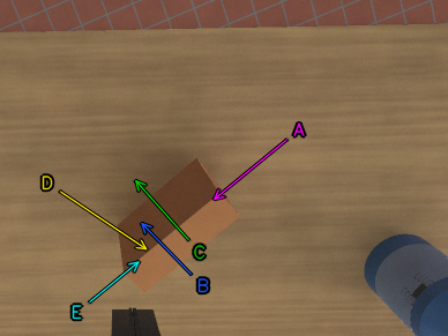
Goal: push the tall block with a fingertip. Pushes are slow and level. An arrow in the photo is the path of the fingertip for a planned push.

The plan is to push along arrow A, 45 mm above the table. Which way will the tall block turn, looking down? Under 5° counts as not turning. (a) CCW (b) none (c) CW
b
